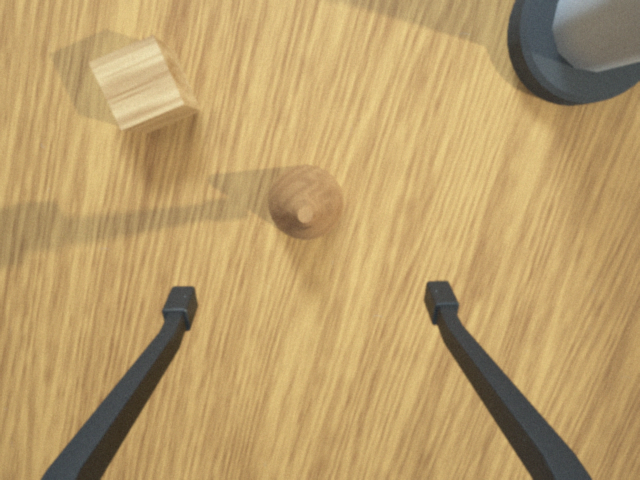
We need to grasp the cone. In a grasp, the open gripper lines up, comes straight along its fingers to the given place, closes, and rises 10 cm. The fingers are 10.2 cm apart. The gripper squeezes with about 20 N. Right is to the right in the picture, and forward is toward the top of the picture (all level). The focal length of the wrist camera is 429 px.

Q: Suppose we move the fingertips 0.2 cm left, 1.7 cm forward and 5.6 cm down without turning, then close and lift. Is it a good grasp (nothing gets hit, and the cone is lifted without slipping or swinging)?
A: No.

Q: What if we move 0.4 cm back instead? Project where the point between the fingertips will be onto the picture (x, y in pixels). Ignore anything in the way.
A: [311, 301]

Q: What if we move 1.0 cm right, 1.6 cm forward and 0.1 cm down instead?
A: [334, 259]

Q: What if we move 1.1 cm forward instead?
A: [311, 269]

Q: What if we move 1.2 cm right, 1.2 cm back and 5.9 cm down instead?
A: [330, 280]
